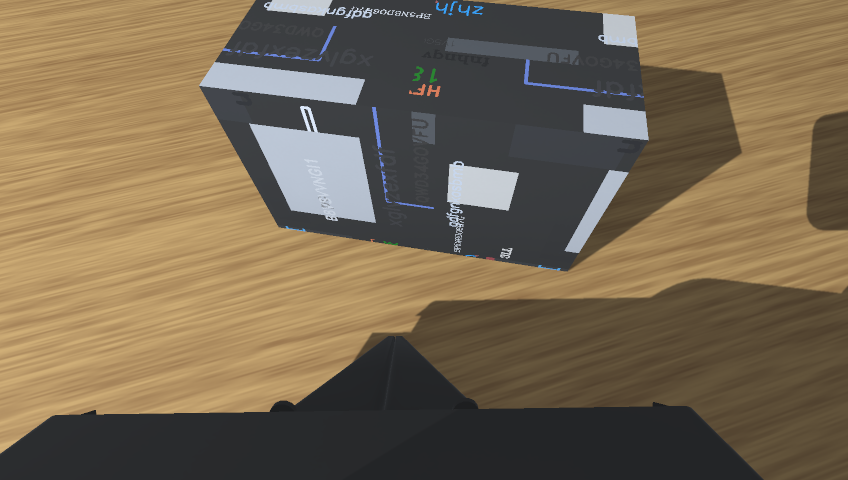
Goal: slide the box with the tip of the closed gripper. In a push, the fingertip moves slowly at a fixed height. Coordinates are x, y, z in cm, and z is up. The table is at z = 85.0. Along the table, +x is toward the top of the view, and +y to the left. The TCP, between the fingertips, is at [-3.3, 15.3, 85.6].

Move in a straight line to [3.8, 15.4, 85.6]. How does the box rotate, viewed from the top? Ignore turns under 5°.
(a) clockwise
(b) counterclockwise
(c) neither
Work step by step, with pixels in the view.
The push goes from [395, 341] to [396, 168].
In the view, it goes mostly up.
The center of mass is at [429, 138]. Projected to the push's height, it's at [429, 188].
The push's line passes left of the center of mass.
Pushing up, left of the center of mass, turns it clockwise.
Answer: a

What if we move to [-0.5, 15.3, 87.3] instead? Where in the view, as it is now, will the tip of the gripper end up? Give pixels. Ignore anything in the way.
[394, 239]

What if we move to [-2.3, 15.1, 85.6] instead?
[400, 310]
